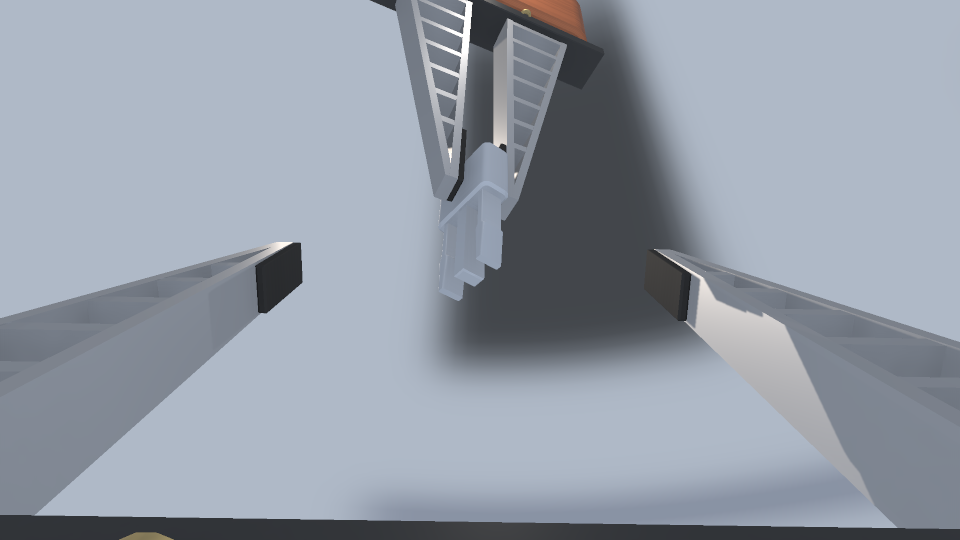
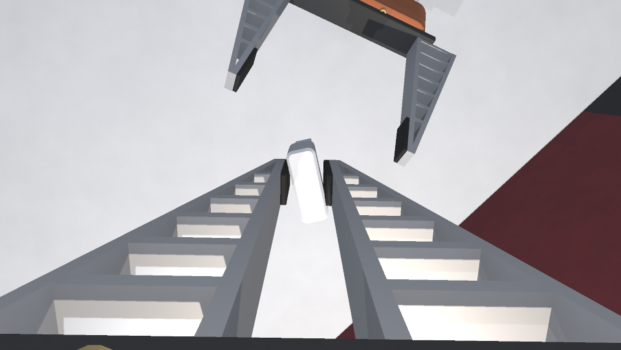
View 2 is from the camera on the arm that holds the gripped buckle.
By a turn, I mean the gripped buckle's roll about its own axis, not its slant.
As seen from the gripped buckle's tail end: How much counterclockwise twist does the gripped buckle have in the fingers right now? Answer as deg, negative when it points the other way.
13.5
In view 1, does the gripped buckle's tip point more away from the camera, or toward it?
Toward
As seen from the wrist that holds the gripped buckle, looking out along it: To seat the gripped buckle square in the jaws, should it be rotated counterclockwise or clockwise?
Clockwise
